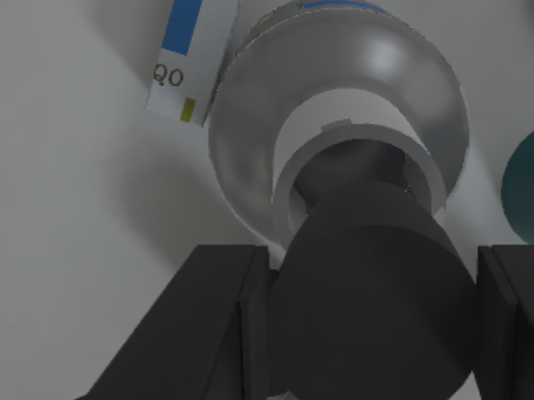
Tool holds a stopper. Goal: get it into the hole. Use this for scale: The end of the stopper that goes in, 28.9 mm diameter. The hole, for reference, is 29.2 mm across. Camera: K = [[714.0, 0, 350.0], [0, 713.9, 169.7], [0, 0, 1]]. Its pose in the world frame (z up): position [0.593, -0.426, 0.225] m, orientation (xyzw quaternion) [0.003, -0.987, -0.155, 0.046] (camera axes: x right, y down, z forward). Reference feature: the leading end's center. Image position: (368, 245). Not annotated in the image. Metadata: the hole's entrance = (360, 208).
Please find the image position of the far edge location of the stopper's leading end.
(384, 304)
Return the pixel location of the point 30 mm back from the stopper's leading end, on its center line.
(373, 318)
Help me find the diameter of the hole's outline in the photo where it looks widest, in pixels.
145 px
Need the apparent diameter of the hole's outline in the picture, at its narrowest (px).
134 px
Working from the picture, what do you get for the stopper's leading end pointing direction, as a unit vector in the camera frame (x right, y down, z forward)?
[0.00, -0.25, 0.97]
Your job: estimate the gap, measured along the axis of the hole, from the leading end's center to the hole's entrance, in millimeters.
13 mm
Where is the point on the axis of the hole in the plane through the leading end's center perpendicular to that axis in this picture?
(367, 234)
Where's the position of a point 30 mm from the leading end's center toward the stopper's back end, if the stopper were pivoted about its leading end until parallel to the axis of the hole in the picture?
(392, 329)
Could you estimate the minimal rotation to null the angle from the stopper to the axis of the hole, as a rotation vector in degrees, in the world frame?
[-3, -5, 0]
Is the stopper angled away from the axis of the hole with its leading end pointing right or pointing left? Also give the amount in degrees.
Right, 4.0°
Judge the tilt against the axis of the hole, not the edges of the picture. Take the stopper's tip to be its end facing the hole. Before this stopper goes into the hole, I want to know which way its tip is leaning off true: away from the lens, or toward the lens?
Away from the lens
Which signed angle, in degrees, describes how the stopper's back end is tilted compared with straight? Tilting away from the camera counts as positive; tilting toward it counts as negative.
-4.8°
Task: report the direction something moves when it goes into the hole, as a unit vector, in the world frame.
[0.00, 0.00, -1.00]
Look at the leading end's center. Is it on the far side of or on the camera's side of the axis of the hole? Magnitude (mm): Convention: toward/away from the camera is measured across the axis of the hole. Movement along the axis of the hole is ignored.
Far side, 2 mm
